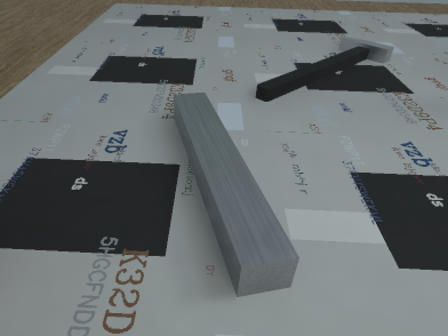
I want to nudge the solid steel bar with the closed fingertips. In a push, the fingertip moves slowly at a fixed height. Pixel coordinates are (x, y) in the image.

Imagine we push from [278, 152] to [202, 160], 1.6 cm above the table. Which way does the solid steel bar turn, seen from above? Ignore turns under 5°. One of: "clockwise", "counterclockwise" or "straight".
counterclockwise
